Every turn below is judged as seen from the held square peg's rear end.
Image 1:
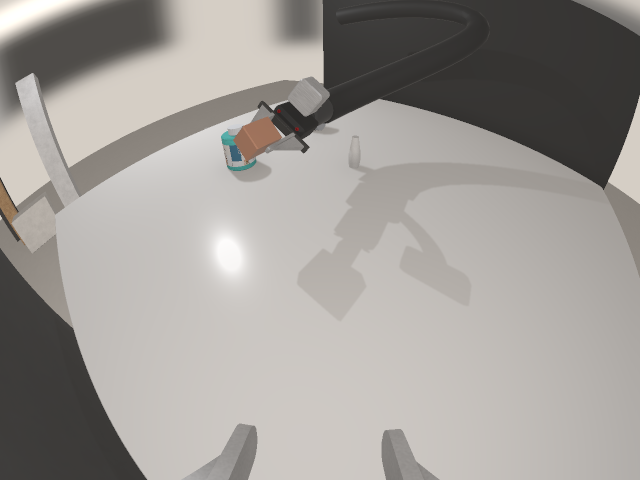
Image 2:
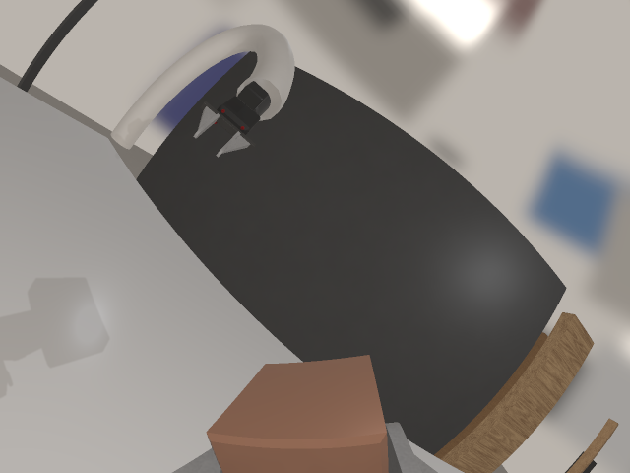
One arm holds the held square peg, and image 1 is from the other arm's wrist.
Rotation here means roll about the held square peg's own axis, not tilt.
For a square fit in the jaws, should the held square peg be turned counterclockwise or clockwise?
clockwise
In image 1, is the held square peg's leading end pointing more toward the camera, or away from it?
toward
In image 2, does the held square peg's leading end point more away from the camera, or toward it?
away
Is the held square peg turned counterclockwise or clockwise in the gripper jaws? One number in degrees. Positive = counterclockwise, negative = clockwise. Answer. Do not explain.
9.6
